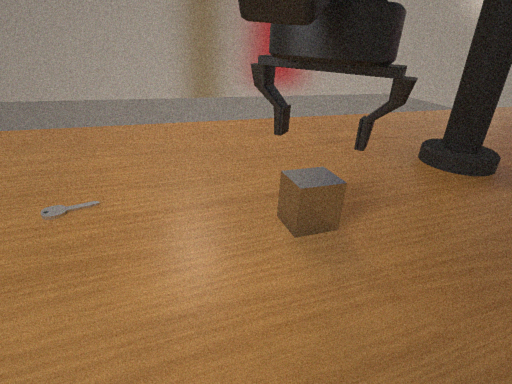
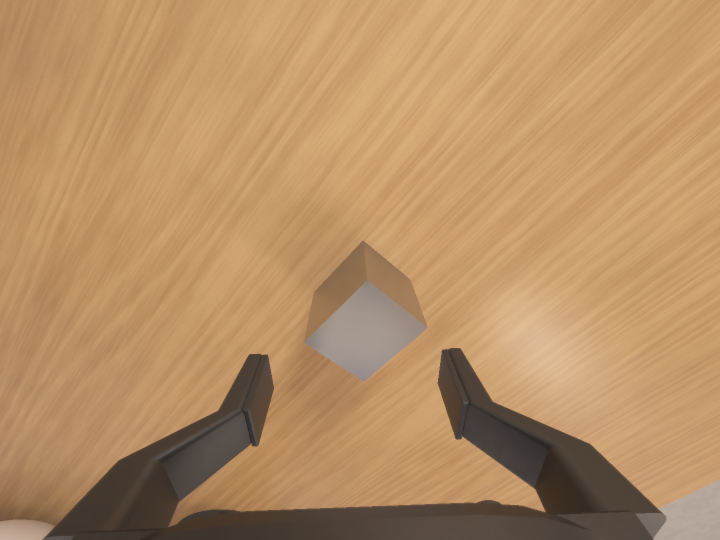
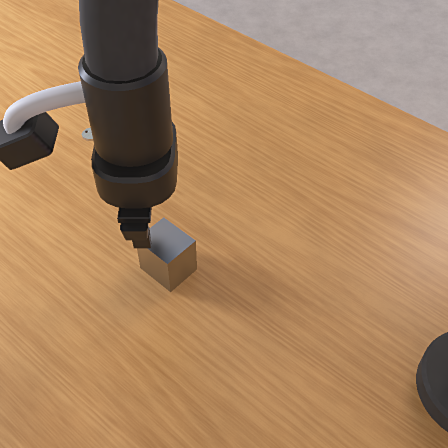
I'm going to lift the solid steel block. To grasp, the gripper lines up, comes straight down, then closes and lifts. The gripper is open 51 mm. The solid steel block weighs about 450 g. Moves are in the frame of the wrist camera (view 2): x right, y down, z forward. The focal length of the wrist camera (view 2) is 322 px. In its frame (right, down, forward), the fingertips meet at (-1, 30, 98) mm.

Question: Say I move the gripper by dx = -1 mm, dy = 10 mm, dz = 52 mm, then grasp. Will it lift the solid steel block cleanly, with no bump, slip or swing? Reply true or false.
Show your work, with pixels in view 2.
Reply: Open fingertips: (299, 356) and (409, 353)
Their height above the table: 34 mm
Way in: clear.
The fingers overlap it by 8 mm from their tips.
They meet a corner or a slope.
That's too steep for friction to hold.
Answer: false
